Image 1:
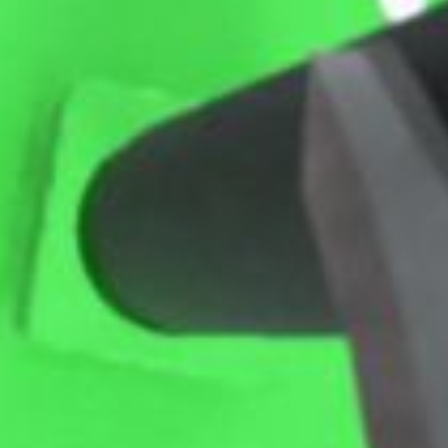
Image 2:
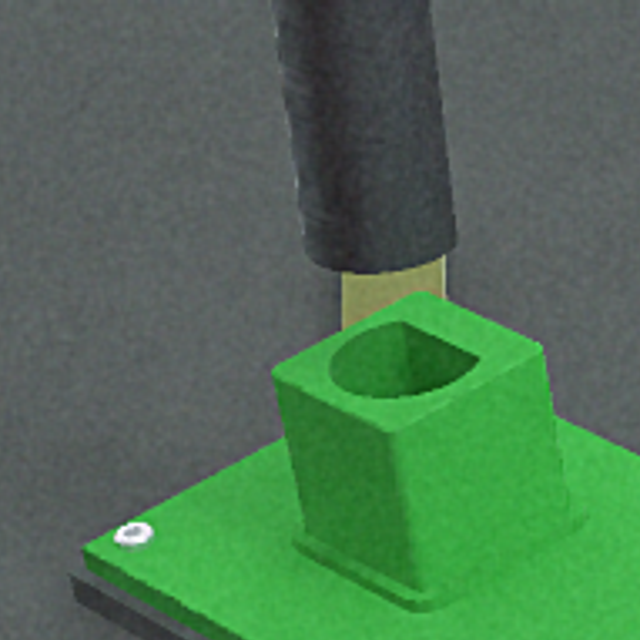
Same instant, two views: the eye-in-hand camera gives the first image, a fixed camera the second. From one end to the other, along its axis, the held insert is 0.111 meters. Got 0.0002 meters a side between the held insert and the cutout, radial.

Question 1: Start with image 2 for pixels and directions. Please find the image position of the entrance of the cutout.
[406, 357]
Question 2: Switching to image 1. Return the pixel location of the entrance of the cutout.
[177, 231]
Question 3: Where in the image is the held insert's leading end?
[202, 224]
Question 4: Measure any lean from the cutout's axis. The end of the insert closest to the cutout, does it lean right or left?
It leans left.
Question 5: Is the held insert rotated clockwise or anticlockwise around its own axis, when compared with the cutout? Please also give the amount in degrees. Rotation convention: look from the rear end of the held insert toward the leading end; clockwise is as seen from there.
0.7° clockwise
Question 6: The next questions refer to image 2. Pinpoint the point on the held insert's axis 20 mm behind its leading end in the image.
[365, 97]
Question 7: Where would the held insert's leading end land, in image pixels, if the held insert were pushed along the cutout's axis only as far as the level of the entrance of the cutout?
[406, 357]
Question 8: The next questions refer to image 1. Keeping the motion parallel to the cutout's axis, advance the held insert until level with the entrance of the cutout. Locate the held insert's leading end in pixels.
[177, 231]
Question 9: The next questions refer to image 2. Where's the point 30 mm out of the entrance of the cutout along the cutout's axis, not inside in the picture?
[366, 156]
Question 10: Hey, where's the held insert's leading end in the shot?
[383, 240]
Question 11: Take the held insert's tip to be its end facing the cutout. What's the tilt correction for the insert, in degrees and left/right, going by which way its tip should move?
3.7° right
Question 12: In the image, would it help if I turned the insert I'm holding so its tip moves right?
Yes
